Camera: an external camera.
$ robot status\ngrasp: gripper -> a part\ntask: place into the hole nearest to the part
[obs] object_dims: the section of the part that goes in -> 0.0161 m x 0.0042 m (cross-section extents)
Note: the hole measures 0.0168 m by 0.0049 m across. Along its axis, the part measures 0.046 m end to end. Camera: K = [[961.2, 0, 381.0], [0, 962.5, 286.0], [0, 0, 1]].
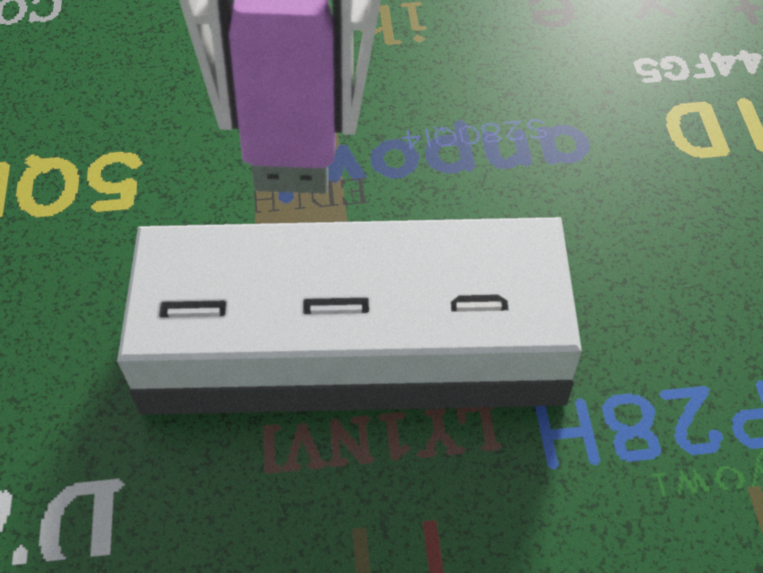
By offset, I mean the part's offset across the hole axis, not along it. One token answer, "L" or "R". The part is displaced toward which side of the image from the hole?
L
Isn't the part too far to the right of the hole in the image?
No
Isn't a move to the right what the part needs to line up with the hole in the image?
Yes
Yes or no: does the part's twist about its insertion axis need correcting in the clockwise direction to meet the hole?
No
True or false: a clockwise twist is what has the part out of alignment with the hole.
True
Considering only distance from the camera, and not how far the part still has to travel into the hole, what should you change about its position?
Move it closer to the camera
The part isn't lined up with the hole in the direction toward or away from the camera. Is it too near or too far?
Too far
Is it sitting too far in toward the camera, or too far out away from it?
Too far out away from it
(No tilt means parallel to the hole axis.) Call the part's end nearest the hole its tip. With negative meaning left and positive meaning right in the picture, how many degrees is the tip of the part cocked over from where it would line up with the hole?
-3°
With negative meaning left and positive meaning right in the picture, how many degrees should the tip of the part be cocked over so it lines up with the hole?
3°
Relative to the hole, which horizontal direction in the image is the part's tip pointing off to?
Left
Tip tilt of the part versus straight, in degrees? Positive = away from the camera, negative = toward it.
-8°
